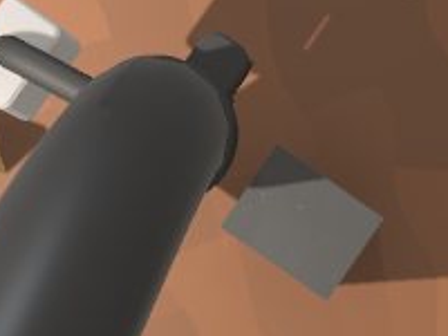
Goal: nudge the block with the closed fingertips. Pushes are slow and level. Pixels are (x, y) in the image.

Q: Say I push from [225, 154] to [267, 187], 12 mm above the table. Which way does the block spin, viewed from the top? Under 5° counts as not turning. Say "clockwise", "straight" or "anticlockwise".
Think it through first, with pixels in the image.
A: In the image, it goes mostly right.
The center of mass is at [301, 218].
The push's line passes through the center of mass.
Pushing right, through the center of mass, slides it with almost no turn.
Answer: straight
